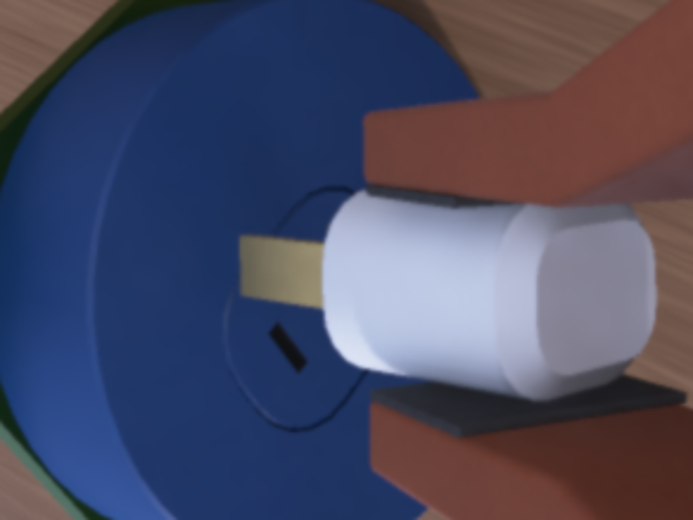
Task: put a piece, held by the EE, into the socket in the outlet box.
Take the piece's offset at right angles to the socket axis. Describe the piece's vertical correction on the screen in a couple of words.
Move it down
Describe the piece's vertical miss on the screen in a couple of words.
Too far up
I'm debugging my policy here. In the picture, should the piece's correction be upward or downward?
Downward
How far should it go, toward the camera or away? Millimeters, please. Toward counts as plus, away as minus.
-9.6 mm
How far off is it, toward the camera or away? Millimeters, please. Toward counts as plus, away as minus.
+9.6 mm
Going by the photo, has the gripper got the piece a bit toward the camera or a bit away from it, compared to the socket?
A bit toward the camera, 9.6 mm.
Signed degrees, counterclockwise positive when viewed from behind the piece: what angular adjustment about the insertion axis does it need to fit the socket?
+39
